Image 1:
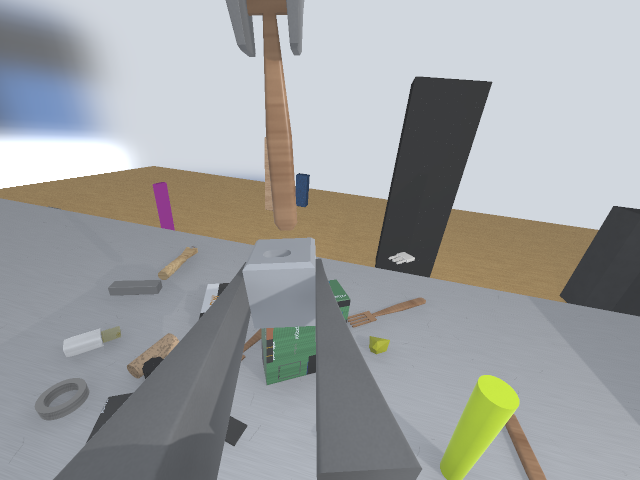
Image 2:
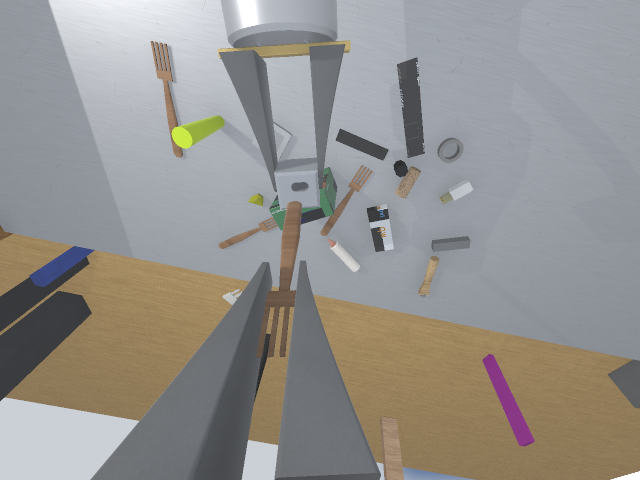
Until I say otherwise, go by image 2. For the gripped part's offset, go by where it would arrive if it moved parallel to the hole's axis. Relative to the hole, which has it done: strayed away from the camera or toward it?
away
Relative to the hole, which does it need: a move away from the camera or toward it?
toward
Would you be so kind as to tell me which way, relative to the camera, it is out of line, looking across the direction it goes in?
Away from the camera
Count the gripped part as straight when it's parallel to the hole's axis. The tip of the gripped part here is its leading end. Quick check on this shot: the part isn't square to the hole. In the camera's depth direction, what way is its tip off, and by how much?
Toward the camera, 6.1°
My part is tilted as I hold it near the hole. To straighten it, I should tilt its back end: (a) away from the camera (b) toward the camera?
b
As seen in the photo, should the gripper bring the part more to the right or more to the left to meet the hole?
It should bring it more to the right.
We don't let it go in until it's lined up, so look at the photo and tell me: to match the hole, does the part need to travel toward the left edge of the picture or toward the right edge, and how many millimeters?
Toward the right edge, 2.3 mm
